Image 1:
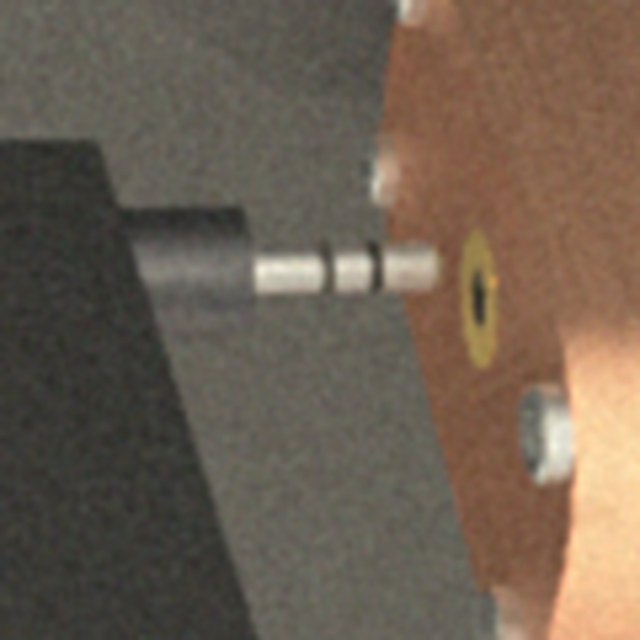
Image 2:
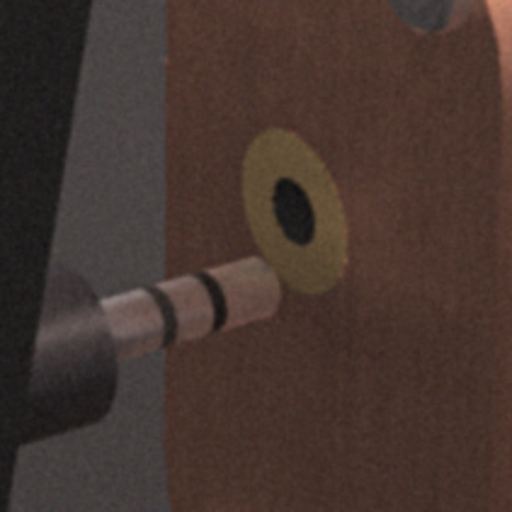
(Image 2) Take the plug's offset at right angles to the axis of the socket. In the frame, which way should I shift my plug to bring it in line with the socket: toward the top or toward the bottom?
top
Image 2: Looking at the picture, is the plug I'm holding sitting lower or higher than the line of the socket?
lower
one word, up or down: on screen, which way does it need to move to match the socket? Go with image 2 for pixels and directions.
up
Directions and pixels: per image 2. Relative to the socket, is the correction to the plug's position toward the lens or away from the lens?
Toward the lens
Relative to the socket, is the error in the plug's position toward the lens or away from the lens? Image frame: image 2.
Away from the lens
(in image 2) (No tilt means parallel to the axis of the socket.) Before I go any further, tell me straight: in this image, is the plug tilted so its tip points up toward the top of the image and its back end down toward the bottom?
No
